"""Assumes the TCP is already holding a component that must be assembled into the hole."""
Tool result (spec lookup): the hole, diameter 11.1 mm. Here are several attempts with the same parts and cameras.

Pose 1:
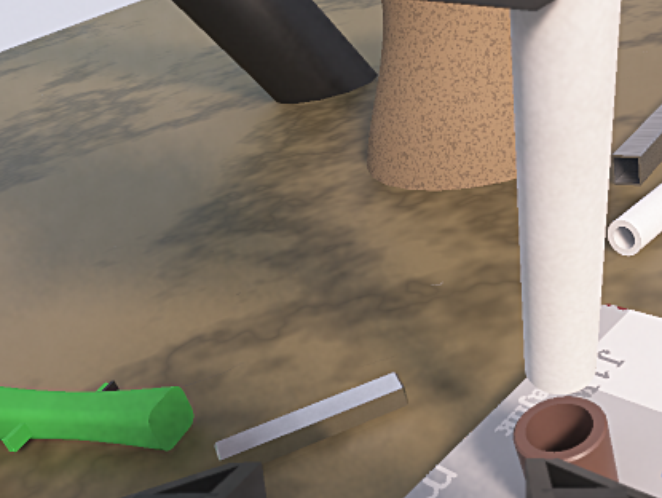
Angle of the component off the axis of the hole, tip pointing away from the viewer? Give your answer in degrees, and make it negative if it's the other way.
11
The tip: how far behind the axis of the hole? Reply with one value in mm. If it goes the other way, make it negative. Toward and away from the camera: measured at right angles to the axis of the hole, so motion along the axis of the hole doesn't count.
-1

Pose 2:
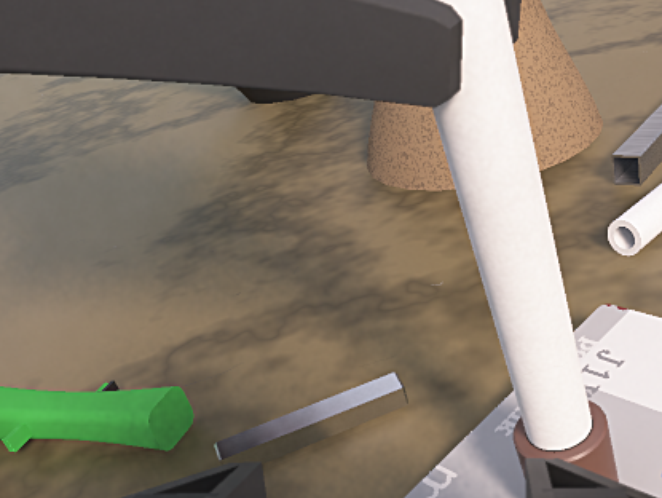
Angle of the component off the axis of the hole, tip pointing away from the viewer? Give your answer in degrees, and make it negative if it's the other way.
0
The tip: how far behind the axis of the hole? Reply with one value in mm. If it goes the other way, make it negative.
0

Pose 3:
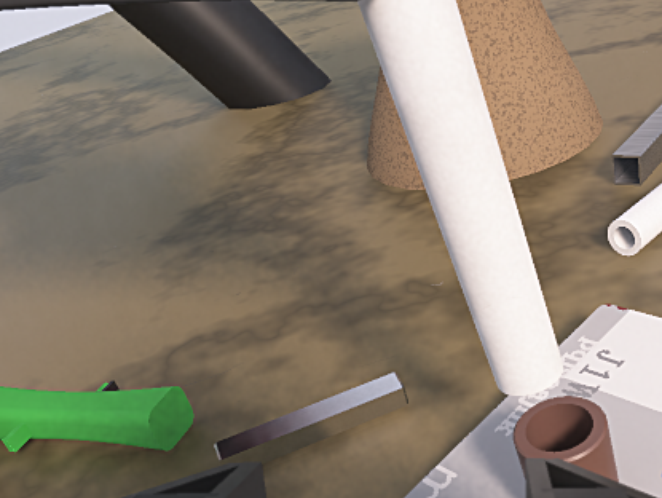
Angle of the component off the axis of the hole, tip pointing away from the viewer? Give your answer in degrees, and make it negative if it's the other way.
-5
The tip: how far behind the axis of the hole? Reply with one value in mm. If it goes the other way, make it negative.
2

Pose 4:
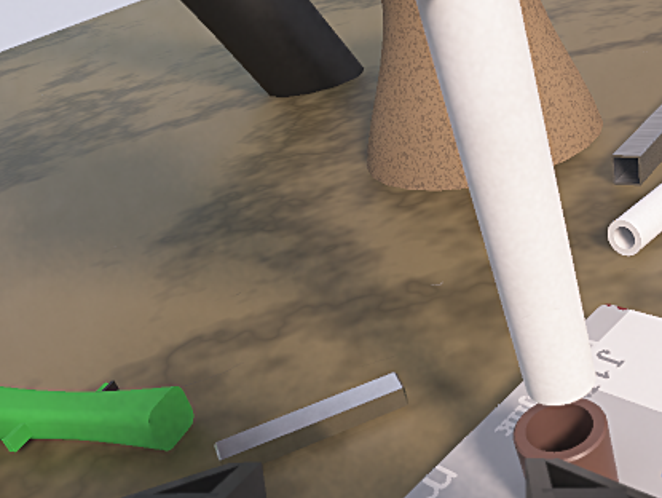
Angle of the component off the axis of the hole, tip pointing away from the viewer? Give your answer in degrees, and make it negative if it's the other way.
-1
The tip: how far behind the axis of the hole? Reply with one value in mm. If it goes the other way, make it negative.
-2

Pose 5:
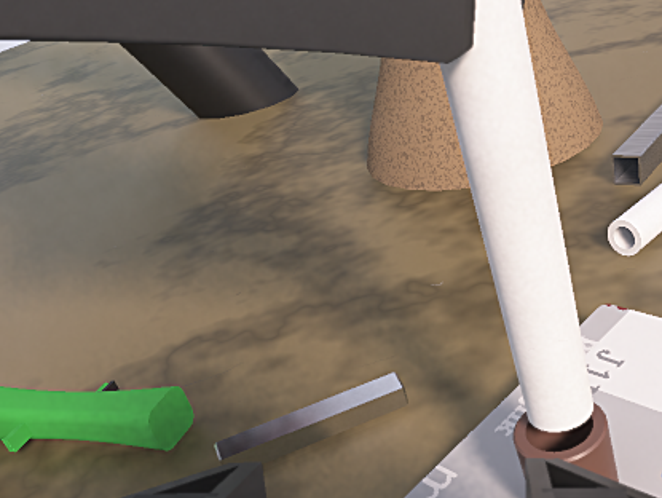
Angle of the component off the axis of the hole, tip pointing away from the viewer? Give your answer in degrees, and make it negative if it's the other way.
-3
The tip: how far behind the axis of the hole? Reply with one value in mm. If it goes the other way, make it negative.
1

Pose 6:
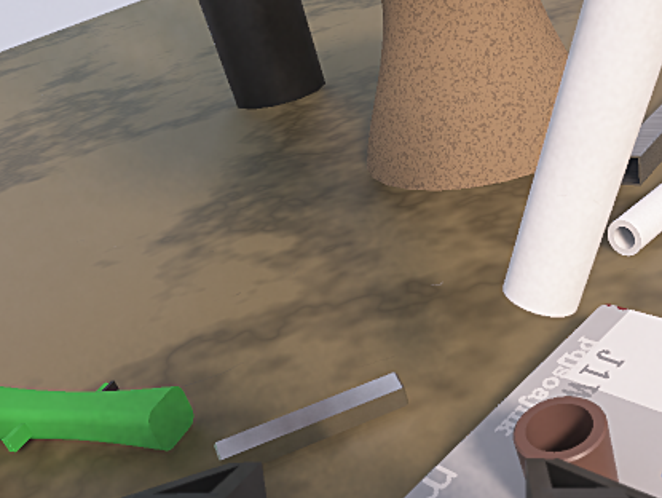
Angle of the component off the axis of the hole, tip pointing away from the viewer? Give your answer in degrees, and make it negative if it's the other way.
-5
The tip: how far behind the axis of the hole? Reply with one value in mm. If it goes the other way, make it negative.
-1

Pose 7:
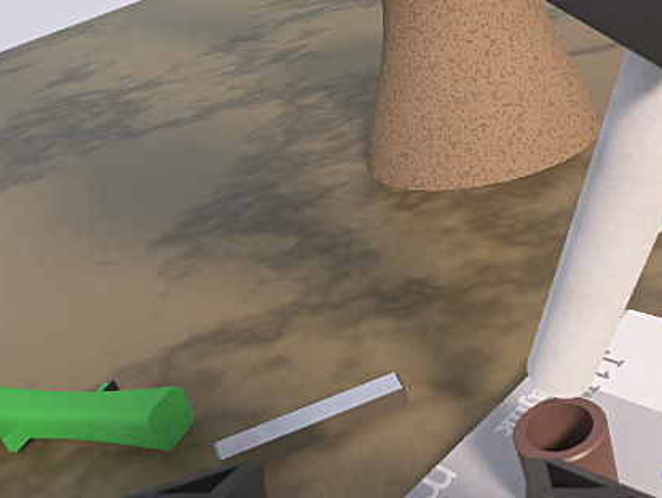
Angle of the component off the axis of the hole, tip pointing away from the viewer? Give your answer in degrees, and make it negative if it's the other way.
17
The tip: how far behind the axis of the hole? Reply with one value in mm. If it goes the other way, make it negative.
4
